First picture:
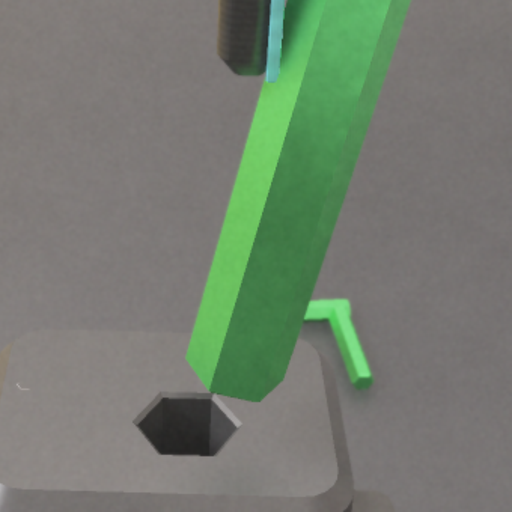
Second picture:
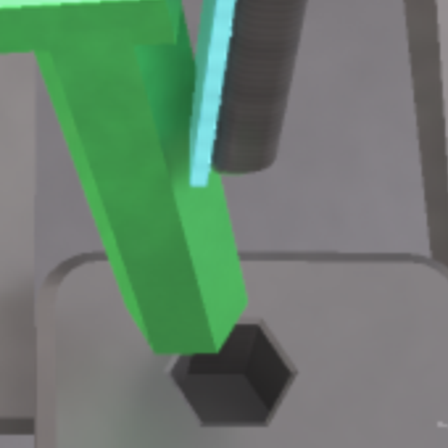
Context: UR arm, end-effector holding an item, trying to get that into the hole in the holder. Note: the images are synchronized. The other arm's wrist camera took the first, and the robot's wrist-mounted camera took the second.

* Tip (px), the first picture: (233, 373)
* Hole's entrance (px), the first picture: (187, 422)
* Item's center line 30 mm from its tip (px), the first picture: (319, 95)
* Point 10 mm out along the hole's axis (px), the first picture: (190, 341)
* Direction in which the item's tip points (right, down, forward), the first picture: [-0.21, 0.87, 0.45]
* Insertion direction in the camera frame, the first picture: [-0.02, 0.89, 0.46]
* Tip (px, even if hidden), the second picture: (187, 307)
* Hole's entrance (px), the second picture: (231, 371)
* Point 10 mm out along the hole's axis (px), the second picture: (244, 322)
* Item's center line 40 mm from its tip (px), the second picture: (109, 41)
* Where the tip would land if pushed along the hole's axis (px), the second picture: (179, 346)
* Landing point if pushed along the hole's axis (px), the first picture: (229, 438)
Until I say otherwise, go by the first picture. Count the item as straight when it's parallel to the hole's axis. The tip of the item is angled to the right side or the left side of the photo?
It is angled to the left side.
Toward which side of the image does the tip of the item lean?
Left
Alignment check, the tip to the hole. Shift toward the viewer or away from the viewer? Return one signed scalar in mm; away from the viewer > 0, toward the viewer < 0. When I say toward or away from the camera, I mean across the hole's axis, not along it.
2.0
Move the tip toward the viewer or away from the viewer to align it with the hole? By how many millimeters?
Away, 2.0 mm
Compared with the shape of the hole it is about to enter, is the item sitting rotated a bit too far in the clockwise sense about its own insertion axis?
Yes
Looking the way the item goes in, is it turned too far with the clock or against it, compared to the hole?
With it
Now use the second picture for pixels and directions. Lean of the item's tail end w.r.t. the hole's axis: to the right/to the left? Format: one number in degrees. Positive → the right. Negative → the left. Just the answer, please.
-11
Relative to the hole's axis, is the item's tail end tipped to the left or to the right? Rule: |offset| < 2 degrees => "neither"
Left
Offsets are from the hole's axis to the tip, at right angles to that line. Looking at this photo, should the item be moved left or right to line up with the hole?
It should be moved right.
